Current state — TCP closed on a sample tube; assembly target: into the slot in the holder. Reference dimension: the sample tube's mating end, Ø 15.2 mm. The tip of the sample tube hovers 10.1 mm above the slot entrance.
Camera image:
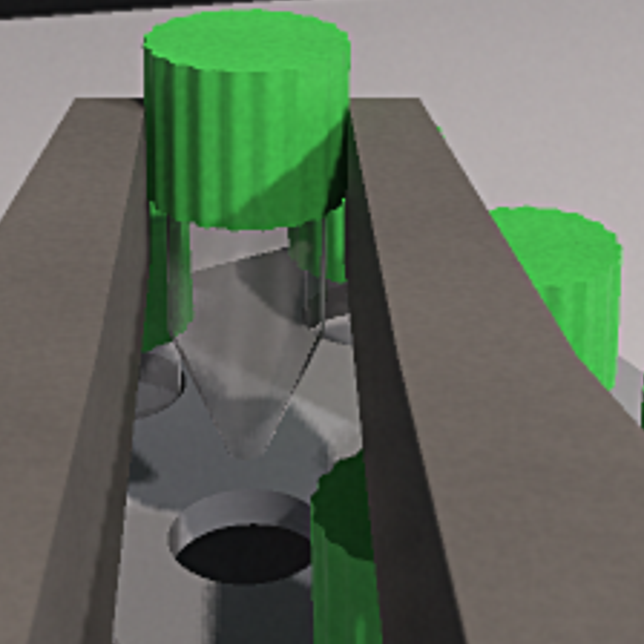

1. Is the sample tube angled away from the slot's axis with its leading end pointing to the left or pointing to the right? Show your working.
Leading end at [246, 449]
30 mm back along its center line: [246, 169]
If it were straight, that would be at [235, 174]
The difference has a component of 11.5 px to the right
At about 10.68 px/mm, that's 11.5 / 10.68 = 1.1 mm
Its back end leans asin(1.1 / 30) = 2° that way, so its leading end points to the left
So: Left
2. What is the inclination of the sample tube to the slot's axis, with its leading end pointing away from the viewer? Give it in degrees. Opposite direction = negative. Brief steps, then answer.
If it were straight, the sample tube would be seen about 57° from end-on
It's seen about 59° from end-on
Its back end leans 59 - 57 = 2° away from the viewer, so its leading end points toward the viewer
So: -2
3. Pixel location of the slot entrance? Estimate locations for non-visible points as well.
[247, 535]
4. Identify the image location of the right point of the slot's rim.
[327, 531]
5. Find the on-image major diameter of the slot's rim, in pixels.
160 px
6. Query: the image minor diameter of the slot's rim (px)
95 px
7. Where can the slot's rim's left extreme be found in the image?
[167, 538]
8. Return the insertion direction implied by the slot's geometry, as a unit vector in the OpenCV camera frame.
[0.04, 0.93, 0.37]
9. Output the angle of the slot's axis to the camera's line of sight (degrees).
55°
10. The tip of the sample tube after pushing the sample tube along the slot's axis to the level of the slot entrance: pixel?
[250, 534]
